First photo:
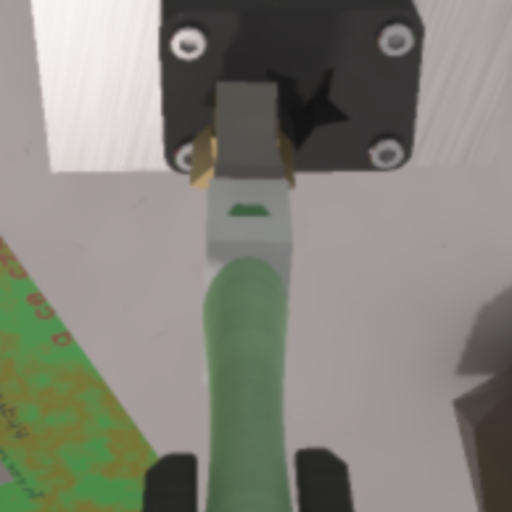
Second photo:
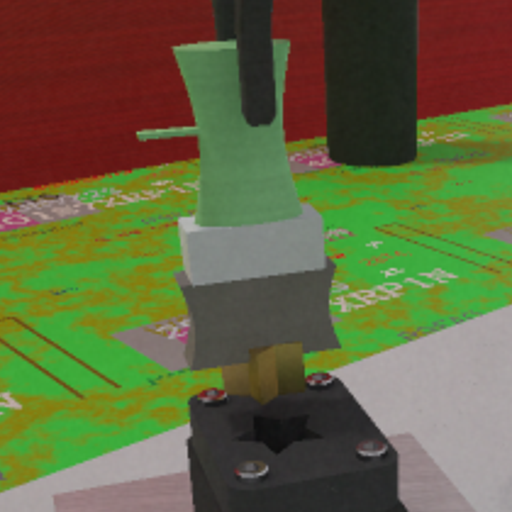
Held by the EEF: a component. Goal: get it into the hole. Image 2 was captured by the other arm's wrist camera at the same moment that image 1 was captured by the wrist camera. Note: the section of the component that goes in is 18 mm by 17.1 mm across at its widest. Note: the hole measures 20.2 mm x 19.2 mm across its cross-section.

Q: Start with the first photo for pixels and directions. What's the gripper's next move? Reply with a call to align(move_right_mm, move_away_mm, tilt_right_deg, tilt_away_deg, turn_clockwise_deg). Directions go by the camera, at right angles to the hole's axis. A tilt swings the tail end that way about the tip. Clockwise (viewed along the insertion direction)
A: align(10.6, 1.2, 1, -2, -2)
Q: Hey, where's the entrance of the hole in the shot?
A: (298, 106)
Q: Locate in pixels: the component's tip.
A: (242, 126)
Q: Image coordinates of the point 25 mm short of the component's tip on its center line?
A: (244, 236)
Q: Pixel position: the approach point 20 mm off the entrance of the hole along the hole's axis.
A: (309, 183)
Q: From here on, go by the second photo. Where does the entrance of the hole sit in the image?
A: (279, 431)
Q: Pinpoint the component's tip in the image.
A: (266, 388)
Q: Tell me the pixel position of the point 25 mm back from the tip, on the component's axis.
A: (255, 280)
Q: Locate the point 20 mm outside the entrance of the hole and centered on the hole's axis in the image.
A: (274, 346)
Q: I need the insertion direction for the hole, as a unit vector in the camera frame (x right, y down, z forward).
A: [-0.01, 0.89, 0.47]
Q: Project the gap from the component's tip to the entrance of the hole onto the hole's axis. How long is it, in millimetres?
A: 5.7 mm
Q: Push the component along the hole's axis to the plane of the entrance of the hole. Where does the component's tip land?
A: (268, 411)
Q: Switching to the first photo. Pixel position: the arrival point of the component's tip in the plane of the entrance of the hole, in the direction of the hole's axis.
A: (241, 106)
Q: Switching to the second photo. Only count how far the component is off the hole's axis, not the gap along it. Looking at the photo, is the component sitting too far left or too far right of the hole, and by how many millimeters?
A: Too far left, 2.1 mm
